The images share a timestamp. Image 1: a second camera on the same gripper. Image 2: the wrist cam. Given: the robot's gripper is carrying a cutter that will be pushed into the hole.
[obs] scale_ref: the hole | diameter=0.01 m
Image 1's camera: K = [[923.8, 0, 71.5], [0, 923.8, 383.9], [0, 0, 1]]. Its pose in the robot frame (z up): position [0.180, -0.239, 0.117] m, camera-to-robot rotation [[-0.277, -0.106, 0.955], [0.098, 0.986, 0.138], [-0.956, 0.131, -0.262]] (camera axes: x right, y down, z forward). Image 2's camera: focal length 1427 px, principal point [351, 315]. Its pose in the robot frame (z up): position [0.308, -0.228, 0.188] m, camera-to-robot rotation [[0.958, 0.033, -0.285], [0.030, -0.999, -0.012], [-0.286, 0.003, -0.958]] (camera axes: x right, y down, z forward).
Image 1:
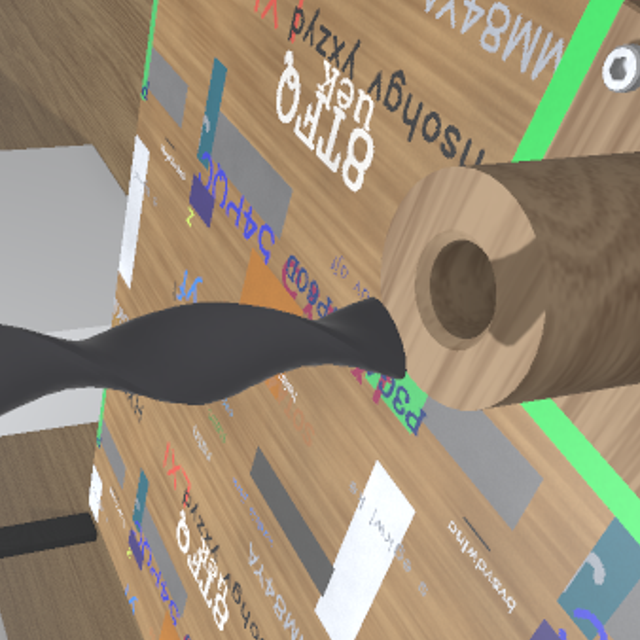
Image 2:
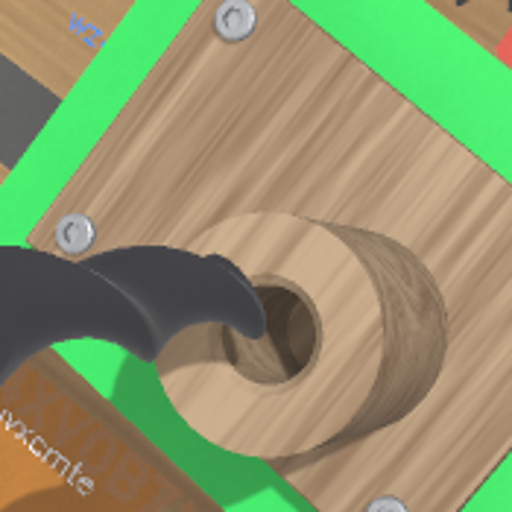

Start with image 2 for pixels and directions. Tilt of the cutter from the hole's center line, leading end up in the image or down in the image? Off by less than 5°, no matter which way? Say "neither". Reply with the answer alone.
neither

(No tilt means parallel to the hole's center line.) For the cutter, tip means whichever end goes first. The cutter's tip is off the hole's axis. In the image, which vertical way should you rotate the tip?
Down

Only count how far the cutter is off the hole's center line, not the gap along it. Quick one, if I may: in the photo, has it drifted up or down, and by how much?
Up, 4 mm

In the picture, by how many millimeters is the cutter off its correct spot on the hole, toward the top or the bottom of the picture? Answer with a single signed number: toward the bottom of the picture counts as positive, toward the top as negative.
-4 mm

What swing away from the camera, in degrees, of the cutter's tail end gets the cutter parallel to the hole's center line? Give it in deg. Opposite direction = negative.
0

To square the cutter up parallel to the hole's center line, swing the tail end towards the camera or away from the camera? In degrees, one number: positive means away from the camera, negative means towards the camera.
0
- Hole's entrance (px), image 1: [453, 290]
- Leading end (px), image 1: [385, 337]
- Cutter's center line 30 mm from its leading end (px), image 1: [95, 362]
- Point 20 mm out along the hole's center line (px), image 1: [273, 312]
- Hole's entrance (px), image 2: [264, 335]
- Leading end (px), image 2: [234, 296]
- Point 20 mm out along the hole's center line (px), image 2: [184, 338]
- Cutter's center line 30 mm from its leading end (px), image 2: [83, 309]
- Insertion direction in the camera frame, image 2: [0.29, 0.00, 0.96]
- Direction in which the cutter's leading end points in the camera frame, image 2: [0.29, -0.05, 0.96]
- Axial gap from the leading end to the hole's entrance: 8 mm
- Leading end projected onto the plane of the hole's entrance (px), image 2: [264, 297]
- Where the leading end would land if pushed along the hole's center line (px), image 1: [455, 328]

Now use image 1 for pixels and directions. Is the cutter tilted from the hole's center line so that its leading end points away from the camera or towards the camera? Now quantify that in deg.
Away, 1°

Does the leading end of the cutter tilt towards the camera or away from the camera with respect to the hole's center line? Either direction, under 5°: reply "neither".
neither
